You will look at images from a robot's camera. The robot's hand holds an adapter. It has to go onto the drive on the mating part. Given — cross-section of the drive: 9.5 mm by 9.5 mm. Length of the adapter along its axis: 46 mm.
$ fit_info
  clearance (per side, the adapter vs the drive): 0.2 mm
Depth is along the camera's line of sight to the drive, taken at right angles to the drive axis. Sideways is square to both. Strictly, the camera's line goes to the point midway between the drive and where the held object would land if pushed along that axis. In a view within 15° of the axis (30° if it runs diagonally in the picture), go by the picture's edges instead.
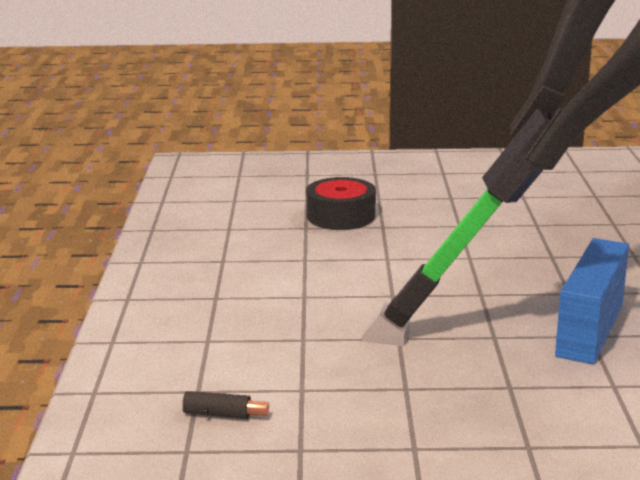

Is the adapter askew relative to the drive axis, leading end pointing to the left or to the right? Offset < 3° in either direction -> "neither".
neither
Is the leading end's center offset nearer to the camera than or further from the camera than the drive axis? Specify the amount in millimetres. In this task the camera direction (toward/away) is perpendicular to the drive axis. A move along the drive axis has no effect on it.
nearer, 0.1 mm
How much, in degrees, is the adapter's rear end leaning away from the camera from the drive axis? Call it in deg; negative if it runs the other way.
0
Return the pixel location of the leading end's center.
(498, 190)
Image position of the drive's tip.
(495, 194)
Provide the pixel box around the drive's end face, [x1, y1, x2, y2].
[487, 185, 504, 203]
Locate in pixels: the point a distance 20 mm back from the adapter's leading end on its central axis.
(523, 161)
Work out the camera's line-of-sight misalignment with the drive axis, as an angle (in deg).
70°
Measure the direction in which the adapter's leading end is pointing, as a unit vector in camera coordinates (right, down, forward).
[-0.53, 0.71, 0.46]
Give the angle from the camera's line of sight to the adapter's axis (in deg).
70°
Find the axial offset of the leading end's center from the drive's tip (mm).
2.6 mm
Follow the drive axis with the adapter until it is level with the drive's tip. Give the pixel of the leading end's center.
(495, 194)
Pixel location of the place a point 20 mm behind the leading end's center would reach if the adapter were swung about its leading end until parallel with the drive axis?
(523, 161)
